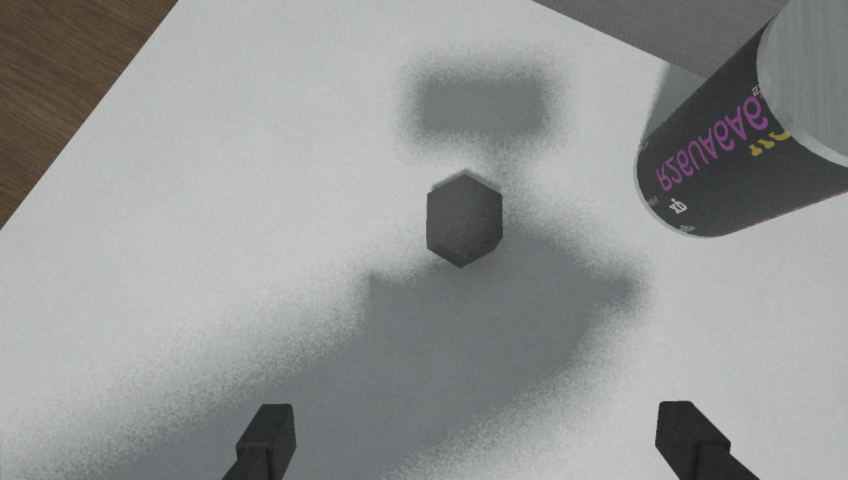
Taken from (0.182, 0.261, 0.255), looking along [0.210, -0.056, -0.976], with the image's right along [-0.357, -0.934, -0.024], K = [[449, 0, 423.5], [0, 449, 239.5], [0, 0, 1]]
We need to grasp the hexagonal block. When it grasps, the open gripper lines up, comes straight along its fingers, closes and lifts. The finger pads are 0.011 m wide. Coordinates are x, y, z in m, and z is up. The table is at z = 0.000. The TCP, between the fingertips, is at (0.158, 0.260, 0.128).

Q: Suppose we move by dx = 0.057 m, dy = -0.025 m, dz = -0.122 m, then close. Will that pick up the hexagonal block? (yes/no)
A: no

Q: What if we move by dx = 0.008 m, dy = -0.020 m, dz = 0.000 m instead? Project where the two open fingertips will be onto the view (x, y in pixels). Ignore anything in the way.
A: (356, 370) and (709, 367)

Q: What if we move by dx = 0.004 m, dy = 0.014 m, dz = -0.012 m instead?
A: (259, 423) and (586, 421)
